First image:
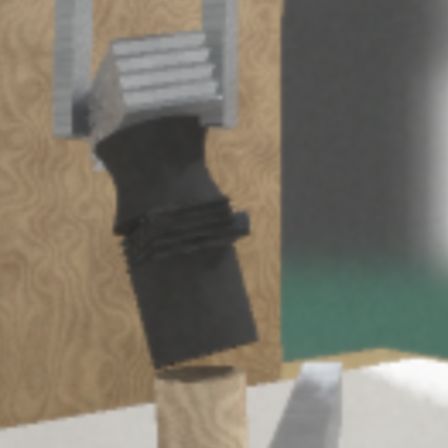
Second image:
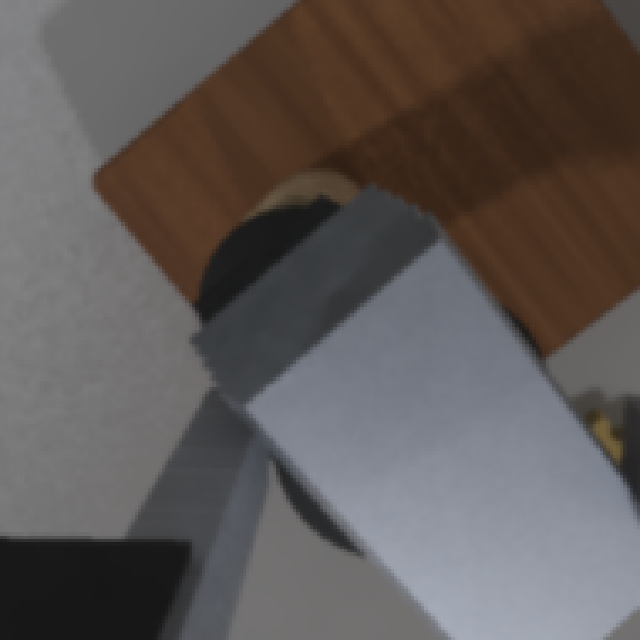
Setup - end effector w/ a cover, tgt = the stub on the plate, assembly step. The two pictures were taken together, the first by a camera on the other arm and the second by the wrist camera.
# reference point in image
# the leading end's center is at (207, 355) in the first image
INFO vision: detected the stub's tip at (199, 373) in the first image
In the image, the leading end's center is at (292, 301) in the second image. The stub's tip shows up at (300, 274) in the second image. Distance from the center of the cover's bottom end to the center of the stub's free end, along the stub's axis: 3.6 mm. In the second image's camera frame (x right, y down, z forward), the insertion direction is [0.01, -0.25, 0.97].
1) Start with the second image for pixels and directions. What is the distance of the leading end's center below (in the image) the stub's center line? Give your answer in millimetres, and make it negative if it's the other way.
3

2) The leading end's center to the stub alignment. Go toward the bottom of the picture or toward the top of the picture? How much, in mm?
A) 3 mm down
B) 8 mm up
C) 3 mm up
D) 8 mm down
C

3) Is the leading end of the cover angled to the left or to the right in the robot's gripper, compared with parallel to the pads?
left

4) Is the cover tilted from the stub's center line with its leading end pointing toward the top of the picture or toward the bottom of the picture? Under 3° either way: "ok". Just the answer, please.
up

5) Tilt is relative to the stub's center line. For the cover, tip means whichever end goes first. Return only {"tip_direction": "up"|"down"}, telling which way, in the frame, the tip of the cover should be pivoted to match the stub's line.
{"tip_direction": "down"}

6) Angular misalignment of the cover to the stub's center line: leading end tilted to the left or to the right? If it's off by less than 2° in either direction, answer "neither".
left

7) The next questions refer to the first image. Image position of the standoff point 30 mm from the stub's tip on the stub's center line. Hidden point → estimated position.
(196, 240)

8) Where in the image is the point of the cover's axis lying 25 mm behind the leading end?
(179, 250)

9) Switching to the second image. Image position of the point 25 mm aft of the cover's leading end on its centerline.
(341, 350)

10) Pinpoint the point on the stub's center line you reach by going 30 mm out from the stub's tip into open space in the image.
(286, 309)

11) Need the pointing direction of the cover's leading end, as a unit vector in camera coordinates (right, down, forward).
[-0.27, -0.32, 0.91]

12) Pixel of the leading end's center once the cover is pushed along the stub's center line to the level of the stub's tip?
(294, 297)

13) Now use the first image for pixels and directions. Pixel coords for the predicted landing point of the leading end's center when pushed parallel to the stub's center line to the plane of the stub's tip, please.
(207, 371)

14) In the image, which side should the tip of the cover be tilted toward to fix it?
Left

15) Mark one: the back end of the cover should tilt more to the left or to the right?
right

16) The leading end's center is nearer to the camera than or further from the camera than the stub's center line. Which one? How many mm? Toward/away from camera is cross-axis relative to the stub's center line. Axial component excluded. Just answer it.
3 mm further
